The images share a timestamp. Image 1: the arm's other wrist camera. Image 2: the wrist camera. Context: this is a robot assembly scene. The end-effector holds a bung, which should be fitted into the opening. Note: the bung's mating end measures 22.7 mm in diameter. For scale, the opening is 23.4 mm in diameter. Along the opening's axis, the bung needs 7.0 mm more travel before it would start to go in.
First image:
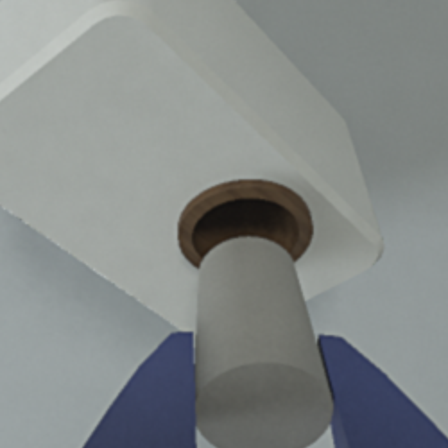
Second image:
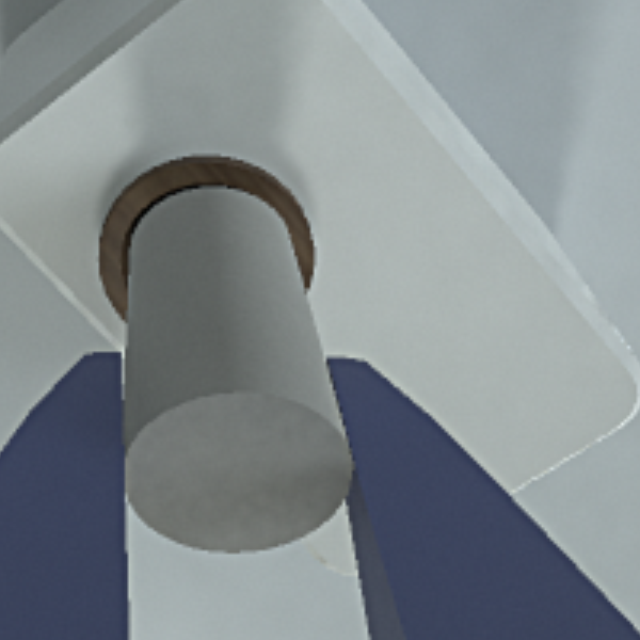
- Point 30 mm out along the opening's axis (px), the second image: [219, 387]
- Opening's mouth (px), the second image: [206, 261]
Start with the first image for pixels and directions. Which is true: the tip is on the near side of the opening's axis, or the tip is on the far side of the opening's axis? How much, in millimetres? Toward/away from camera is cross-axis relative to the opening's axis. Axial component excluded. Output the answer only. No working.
Far side, 5.0 mm
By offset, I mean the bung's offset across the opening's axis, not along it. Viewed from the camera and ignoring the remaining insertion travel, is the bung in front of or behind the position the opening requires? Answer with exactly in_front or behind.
behind
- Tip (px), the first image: [246, 276]
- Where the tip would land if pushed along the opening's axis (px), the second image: [207, 228]
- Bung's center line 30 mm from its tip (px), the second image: [231, 426]
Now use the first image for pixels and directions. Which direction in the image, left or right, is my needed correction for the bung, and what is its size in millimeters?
Right, 0.7 mm
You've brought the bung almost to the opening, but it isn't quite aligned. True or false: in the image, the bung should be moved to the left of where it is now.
False
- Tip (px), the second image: [210, 252]
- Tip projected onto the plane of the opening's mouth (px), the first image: [243, 251]
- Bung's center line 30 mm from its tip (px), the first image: [259, 382]
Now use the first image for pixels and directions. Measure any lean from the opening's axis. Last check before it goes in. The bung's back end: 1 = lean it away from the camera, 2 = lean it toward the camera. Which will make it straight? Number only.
1
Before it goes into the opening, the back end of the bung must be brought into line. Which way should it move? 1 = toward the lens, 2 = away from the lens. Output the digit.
2
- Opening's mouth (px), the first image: [245, 236]
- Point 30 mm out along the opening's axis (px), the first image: [260, 354]
